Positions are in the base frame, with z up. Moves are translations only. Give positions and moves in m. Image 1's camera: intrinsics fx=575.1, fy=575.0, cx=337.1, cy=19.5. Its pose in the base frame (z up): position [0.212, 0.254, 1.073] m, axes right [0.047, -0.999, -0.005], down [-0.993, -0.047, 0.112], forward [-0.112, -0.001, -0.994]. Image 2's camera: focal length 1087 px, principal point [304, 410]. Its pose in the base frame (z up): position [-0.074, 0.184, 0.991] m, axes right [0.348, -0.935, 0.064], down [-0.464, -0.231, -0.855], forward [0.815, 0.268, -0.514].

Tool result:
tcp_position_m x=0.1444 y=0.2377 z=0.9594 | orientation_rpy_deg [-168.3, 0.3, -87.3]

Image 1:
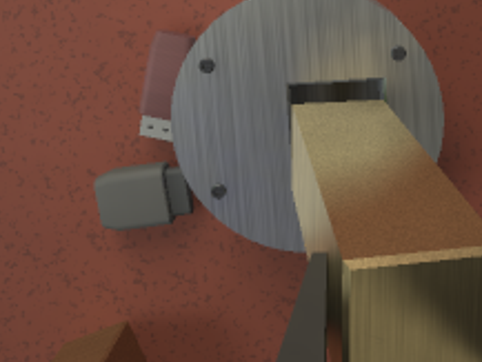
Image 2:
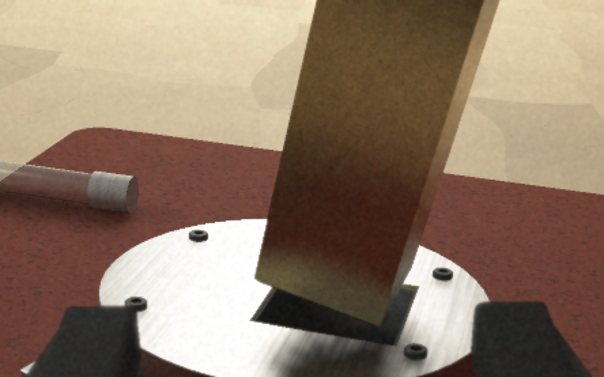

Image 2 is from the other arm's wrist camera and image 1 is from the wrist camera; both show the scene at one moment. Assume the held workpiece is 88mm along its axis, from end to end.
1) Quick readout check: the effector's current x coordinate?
0.1444 m

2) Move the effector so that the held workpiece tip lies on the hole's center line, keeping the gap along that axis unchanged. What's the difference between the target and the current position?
x=0.0029 y=-0.0005 z=0.0000

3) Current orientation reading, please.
[-168.3, 0.3, -87.3]

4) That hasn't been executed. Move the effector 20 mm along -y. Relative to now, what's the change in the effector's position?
x=0.0000 y=-0.0200 z=0.0000
